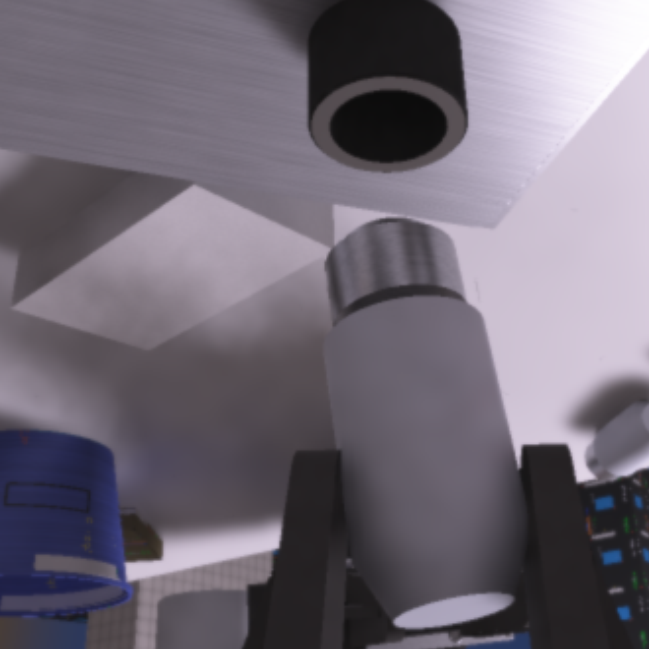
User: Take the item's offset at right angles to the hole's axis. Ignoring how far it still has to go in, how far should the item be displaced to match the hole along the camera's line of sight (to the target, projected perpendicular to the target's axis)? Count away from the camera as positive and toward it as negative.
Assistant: +5.2 mm

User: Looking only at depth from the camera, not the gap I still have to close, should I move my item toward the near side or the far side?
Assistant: Toward the far side.

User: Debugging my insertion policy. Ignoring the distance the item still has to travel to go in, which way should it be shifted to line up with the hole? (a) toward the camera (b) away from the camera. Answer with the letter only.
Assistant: b

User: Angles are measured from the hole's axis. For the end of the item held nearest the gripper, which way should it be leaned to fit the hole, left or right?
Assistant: left

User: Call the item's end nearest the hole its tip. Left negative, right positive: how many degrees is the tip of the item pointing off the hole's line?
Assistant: -6°

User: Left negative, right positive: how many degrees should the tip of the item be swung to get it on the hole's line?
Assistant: 6°

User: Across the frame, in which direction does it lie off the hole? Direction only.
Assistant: left

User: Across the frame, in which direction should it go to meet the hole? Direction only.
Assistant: right

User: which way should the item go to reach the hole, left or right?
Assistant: right

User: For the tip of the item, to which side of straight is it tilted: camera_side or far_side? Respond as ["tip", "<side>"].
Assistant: ["tip", "far_side"]

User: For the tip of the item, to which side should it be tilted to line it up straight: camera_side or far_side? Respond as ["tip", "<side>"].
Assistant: ["tip", "camera_side"]
